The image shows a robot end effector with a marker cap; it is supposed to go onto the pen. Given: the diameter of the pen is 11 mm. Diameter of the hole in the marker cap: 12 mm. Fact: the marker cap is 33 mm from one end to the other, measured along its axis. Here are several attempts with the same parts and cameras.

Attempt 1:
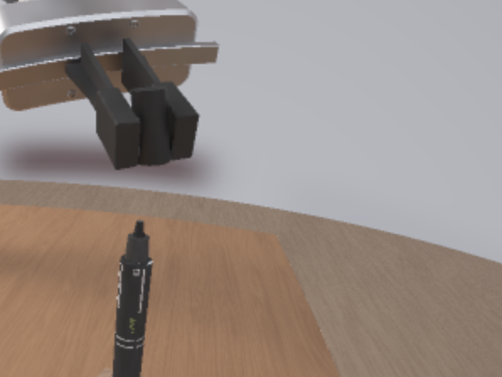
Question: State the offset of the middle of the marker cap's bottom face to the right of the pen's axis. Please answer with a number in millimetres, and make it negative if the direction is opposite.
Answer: 3.3

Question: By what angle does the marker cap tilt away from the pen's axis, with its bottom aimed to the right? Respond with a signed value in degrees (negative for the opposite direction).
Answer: 10

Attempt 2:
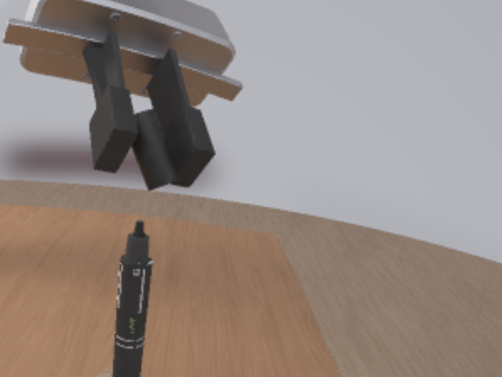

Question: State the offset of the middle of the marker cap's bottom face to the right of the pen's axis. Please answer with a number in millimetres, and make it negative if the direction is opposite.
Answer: 9.0

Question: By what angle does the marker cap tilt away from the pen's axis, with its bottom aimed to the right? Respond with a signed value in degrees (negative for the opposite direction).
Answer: 27

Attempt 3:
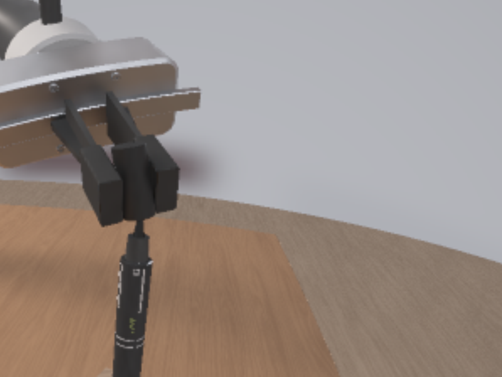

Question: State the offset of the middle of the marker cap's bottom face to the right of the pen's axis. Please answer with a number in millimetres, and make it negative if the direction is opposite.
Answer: -0.7

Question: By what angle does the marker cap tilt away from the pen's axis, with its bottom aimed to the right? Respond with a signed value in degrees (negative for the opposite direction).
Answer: 13

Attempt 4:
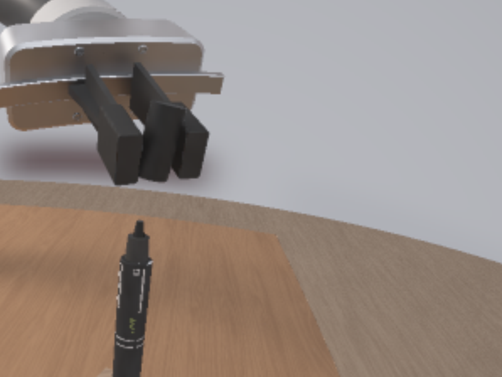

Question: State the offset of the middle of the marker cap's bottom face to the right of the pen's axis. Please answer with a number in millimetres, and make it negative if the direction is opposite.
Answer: 2.5

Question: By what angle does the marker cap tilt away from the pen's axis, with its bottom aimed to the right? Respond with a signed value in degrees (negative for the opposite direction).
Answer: -8

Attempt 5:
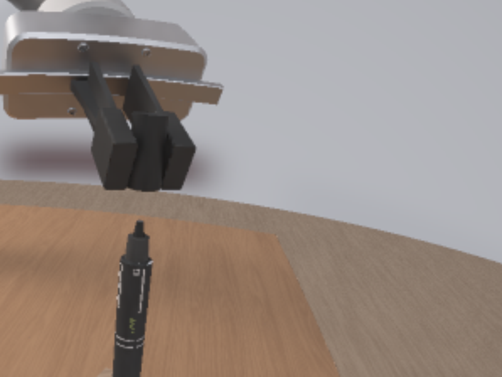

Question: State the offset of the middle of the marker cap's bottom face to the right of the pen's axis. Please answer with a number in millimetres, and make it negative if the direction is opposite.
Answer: 0.0

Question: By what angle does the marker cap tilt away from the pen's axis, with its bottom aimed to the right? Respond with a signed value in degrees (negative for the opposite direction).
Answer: 0

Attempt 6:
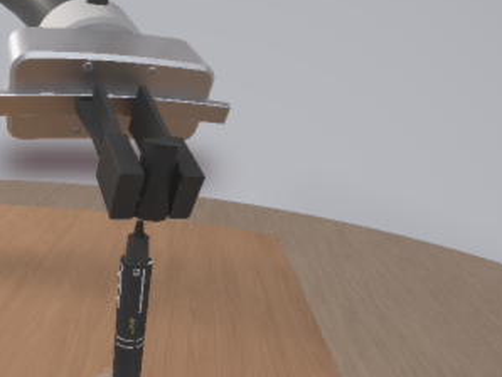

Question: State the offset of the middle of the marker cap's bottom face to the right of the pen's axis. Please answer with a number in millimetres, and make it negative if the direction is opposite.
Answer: 3.5

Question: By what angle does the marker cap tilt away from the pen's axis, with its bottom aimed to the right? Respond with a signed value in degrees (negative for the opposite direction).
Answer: -3

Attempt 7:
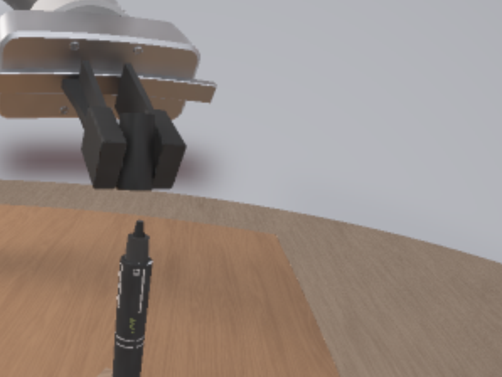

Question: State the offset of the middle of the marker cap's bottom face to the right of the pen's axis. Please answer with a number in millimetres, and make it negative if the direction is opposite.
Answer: -3.7

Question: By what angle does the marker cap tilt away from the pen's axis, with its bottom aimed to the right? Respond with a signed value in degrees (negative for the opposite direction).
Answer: 3

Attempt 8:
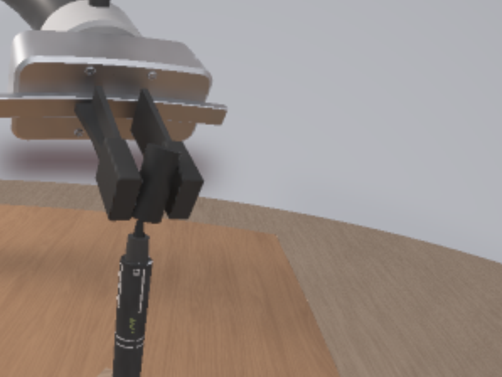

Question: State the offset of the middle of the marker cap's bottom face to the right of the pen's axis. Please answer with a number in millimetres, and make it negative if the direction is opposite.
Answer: 1.9

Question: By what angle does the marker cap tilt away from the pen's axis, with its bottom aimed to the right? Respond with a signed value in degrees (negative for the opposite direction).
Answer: -9
